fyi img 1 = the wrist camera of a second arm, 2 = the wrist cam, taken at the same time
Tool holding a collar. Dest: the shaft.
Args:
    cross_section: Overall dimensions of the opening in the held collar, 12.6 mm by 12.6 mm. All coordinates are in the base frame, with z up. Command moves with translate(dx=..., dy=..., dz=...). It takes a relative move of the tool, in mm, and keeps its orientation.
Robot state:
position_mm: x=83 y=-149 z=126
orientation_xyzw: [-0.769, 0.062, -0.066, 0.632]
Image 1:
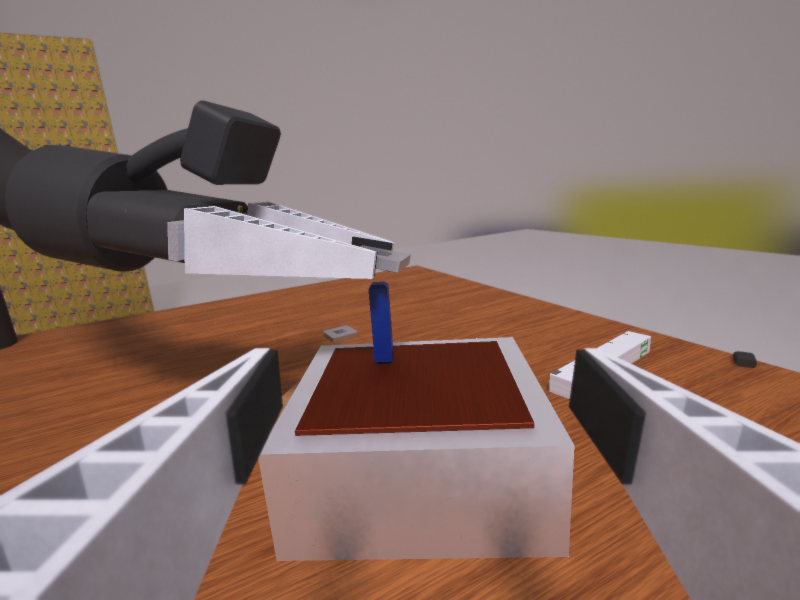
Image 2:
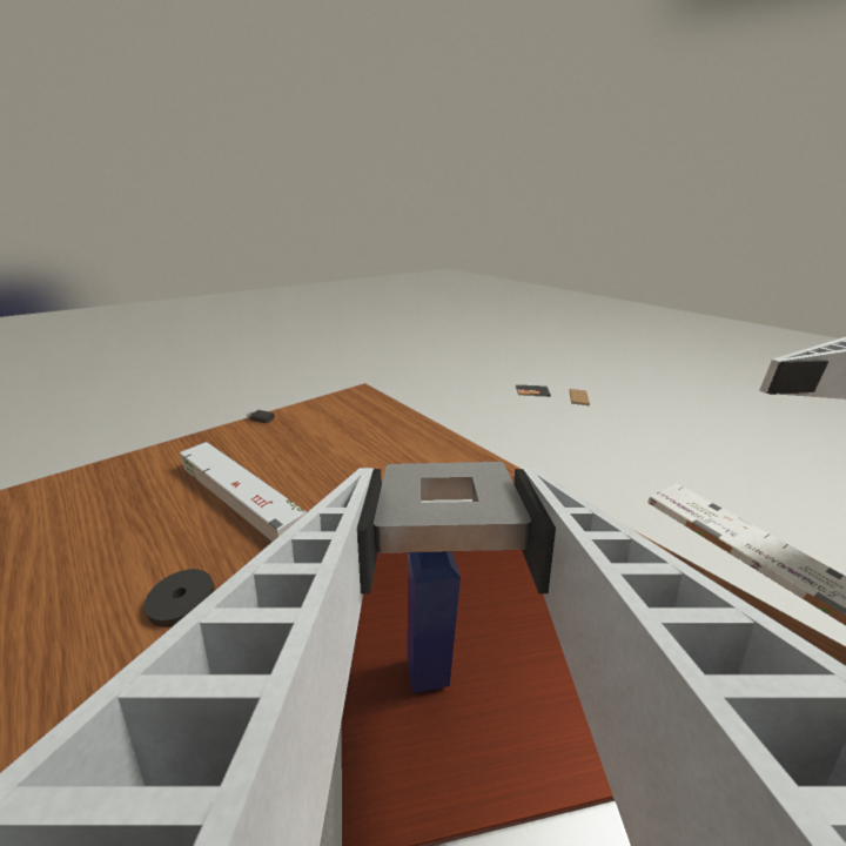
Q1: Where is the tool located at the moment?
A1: x=83 y=-149 z=126
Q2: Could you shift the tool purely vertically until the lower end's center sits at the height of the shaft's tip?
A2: translate(dx=0, dy=0, dz=-12)
